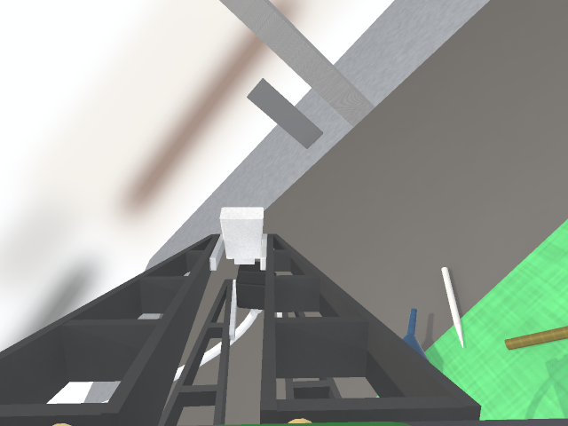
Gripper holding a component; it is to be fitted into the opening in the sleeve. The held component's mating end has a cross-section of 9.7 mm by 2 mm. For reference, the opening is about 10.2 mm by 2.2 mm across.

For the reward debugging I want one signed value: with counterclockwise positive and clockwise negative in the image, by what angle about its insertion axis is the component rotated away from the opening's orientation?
7.1°
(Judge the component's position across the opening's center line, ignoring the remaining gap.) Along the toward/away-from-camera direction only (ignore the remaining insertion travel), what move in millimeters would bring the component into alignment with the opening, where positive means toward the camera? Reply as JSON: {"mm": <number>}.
{"mm": 1}
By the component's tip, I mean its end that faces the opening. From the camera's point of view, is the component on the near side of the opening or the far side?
The far side.
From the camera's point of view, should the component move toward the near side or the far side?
Toward the near side.
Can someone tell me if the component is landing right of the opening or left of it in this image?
It's landing left of it.
